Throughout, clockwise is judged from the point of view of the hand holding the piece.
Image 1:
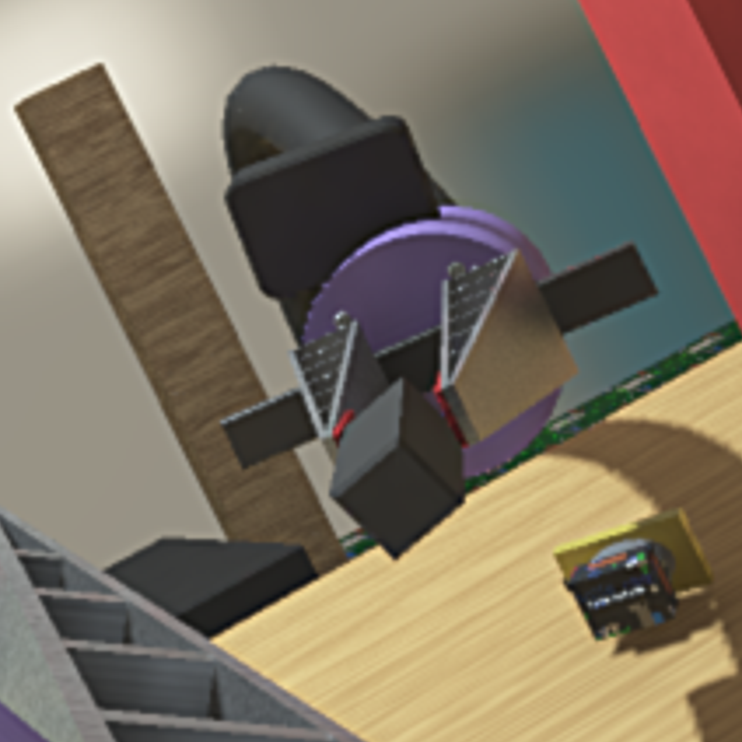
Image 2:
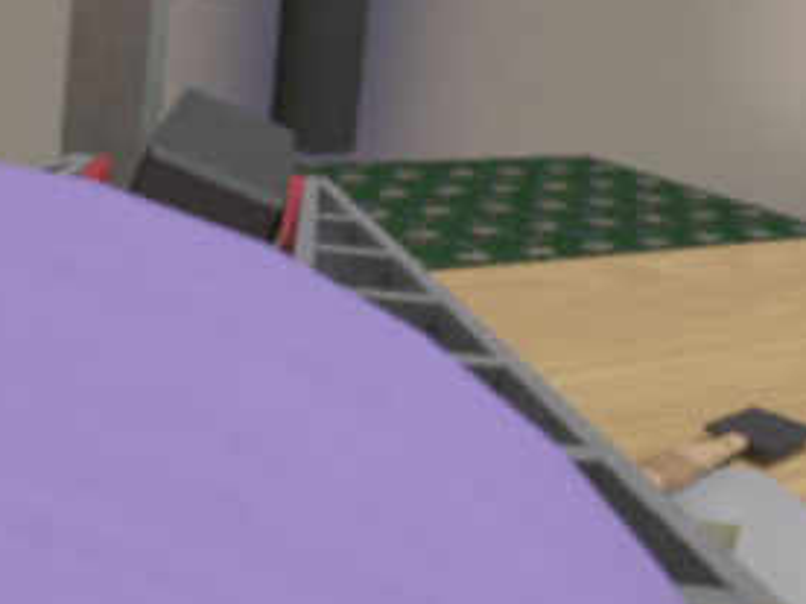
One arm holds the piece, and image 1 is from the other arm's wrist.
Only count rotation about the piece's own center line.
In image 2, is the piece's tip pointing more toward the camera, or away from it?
Away
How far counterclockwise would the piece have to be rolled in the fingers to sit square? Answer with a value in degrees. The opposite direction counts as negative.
18
